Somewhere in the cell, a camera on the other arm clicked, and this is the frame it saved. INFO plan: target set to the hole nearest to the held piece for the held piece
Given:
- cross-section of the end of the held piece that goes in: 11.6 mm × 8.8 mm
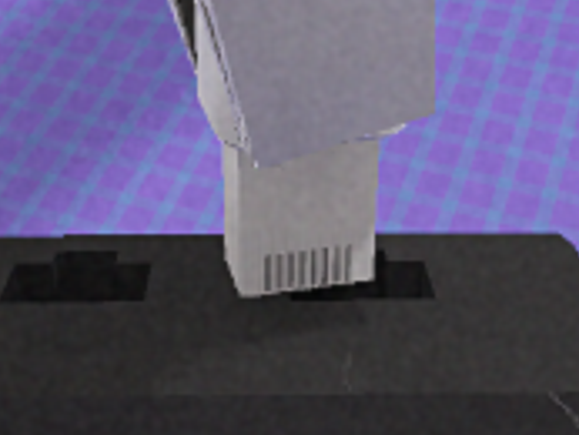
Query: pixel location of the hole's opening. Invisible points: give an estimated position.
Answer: (359, 279)
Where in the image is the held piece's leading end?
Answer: (297, 270)
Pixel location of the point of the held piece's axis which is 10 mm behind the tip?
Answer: (298, 168)
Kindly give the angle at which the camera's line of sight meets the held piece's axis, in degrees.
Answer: 58
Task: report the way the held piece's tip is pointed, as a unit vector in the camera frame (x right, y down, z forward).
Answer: [0.00, 0.89, 0.45]
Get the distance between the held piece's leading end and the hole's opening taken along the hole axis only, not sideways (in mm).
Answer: 0.8
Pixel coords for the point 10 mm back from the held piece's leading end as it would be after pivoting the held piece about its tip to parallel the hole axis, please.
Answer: (298, 164)
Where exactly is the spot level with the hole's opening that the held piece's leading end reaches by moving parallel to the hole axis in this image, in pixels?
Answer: (297, 278)
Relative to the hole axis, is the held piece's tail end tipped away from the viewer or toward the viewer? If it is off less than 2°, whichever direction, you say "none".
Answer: Toward
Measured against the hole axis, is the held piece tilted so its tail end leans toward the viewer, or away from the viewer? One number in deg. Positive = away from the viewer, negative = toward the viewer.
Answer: -5
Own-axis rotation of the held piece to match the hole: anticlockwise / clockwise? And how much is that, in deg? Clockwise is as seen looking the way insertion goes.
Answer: 13° clockwise
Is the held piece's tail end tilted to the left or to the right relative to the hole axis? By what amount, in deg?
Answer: 0°
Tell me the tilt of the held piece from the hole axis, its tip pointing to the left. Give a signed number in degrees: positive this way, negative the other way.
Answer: 0
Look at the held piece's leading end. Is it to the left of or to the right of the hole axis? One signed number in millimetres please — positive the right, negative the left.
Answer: -5.4
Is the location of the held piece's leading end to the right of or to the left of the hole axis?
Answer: Left
